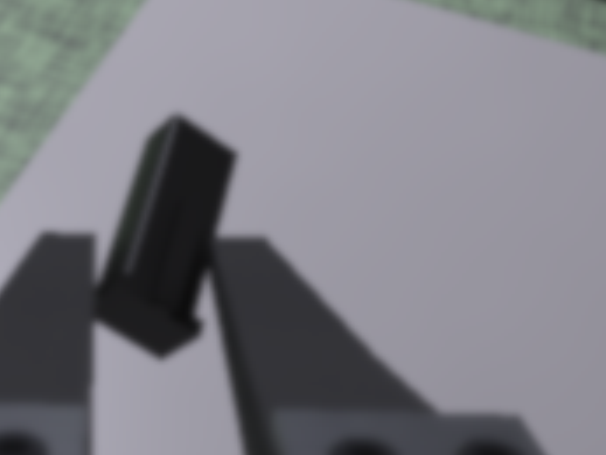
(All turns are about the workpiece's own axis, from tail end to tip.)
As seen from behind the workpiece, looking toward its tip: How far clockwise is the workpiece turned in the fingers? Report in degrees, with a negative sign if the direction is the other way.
32
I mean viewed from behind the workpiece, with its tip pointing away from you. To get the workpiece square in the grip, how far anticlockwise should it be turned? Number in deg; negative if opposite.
32
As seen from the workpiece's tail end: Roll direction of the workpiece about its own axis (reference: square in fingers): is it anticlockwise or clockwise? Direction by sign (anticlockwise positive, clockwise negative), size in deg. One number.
-32
